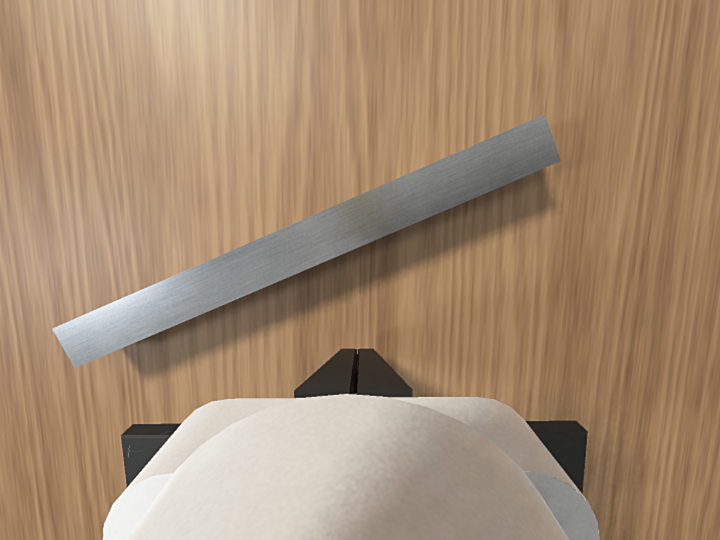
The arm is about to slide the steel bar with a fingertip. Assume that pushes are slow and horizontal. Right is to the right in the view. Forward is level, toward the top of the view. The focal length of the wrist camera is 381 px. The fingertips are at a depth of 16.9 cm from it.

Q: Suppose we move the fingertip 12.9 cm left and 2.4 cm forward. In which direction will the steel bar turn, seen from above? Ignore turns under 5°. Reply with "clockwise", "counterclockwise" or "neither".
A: clockwise

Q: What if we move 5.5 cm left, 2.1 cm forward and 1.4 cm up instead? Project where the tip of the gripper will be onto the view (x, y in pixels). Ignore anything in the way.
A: [219, 321]

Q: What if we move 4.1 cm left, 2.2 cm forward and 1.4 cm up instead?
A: [254, 319]

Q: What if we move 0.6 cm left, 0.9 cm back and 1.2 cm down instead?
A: [346, 367]
